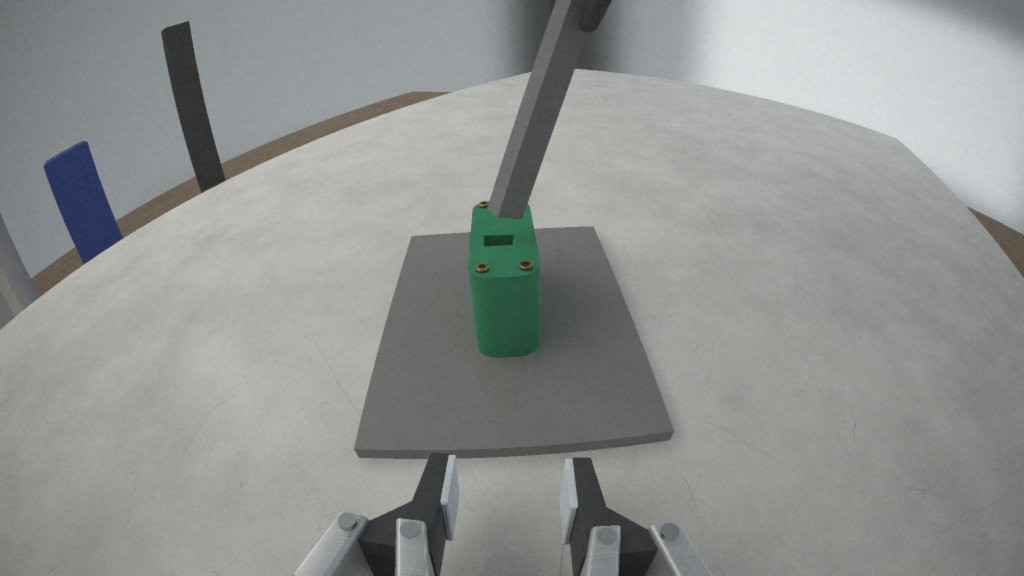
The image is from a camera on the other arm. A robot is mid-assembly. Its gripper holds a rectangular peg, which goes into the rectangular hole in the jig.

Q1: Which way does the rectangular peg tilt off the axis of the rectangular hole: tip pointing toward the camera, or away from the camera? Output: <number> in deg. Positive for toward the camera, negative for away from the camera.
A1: 6

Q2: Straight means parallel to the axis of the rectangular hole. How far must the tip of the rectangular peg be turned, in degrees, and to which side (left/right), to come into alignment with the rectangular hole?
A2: 20 degrees, right

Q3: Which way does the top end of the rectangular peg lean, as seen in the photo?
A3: Right

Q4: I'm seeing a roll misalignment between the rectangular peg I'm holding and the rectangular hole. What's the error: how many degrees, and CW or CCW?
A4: 28° CCW

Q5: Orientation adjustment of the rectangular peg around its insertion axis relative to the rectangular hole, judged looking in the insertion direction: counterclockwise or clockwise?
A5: clockwise

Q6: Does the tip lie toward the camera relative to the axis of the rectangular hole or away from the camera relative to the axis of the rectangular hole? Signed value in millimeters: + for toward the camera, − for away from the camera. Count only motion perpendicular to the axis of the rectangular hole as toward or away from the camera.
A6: 0.7
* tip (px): (504, 214)
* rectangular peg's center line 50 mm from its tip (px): (545, 91)
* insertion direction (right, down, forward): [0.04, 0.81, 0.59]
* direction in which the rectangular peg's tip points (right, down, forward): [-0.30, 0.83, 0.46]
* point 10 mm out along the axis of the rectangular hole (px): (497, 217)
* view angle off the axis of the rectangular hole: 60°
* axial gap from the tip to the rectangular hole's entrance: 11.9 mm
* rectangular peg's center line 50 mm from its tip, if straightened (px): (498, 86)
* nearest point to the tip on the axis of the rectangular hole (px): (497, 213)
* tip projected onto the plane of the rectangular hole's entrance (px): (505, 240)
